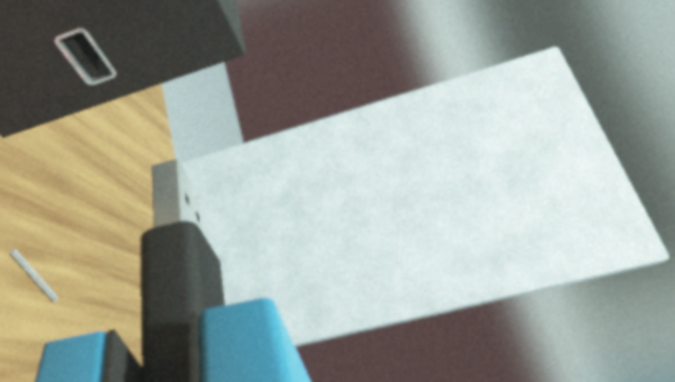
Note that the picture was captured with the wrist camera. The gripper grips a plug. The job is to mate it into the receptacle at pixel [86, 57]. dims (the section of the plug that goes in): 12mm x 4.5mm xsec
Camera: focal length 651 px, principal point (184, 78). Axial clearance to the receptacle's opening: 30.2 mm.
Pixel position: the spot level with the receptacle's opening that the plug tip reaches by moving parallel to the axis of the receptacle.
(168, 55)
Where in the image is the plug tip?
(177, 181)
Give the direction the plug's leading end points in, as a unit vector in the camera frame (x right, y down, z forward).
[-0.06, -0.71, 0.71]
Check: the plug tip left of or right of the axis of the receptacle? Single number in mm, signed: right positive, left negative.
16
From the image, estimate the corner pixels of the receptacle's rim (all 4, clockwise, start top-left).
(57, 39), (82, 30), (113, 74), (90, 82)
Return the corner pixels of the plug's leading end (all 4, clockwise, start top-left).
(150, 164), (177, 157), (201, 198), (176, 204)
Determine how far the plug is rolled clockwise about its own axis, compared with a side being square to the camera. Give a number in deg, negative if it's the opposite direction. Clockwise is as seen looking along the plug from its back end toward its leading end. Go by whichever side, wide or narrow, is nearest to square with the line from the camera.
-17
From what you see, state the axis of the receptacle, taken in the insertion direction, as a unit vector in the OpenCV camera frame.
[-0.06, -0.71, 0.71]
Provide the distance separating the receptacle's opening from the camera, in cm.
12.7 cm
